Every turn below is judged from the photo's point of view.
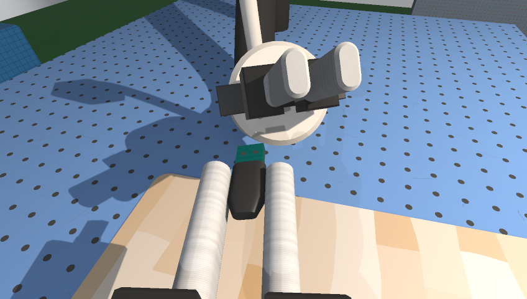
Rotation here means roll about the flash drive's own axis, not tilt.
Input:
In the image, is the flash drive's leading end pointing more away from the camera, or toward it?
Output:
away

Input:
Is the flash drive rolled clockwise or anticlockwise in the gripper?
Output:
anticlockwise

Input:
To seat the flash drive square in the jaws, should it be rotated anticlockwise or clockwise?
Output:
clockwise
